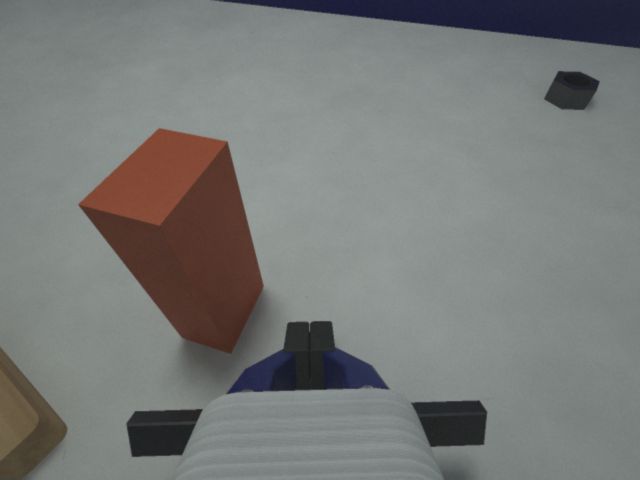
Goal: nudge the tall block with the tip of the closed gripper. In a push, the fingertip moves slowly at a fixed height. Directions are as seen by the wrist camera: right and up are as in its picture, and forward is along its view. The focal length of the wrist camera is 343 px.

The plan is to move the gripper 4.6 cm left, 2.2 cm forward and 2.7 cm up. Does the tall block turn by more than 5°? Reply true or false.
true

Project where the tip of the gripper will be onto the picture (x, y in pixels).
[221, 275]

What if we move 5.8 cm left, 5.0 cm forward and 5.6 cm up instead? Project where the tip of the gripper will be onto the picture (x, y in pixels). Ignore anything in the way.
[215, 221]

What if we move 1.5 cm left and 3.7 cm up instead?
[276, 257]
